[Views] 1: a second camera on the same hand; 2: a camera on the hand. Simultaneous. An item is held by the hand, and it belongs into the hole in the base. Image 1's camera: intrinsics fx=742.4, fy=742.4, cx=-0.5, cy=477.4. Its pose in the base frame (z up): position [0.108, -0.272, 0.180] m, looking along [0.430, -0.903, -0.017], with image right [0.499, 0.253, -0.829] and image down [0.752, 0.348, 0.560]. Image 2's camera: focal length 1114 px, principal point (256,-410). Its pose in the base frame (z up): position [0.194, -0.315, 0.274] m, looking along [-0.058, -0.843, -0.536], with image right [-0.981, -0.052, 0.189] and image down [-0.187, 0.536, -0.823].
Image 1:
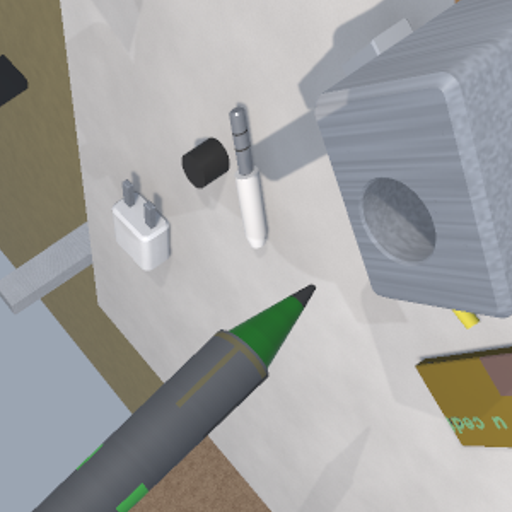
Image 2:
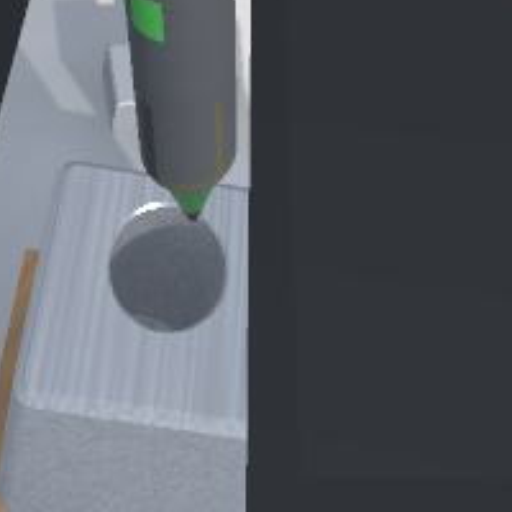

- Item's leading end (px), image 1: (313,286)
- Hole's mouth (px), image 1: (395,222)
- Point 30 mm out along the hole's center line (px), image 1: (278,301)
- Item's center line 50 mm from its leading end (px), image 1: (136,456)
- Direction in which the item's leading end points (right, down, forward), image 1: [0.72, -0.70, -0.05]
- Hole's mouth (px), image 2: (168,264)
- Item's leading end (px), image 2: (193,217)
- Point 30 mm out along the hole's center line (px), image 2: (197,166)
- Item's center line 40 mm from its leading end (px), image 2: (183,58)
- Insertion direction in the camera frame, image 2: [-0.19, 0.82, 0.54]
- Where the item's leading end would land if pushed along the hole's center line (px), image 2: (169,294)
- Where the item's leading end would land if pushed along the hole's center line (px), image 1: (411,220)
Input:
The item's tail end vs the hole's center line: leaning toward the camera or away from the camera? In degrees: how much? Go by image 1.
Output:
Away, 4°
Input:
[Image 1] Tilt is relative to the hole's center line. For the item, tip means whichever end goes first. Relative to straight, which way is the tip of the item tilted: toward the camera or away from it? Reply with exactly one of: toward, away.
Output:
toward
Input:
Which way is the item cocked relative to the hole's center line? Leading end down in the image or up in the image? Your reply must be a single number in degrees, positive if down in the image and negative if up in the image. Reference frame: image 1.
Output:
-10
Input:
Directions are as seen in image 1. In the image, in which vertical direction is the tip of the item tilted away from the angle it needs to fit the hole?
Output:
Up
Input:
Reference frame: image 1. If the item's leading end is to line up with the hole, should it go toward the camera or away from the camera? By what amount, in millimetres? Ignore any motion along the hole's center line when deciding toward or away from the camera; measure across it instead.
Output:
Away, 4.5 mm
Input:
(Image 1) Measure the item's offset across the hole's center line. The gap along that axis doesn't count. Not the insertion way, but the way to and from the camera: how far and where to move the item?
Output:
4.5 mm farther from the camera
